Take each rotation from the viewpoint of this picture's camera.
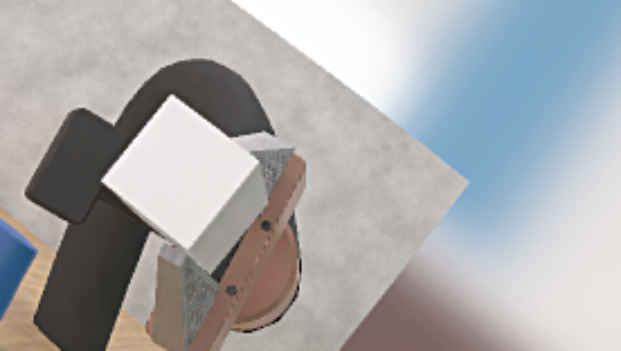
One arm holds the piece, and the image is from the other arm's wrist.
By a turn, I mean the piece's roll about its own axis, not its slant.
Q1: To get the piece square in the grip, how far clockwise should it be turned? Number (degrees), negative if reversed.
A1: -11
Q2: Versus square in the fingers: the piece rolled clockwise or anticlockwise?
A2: clockwise
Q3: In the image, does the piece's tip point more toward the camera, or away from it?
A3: toward
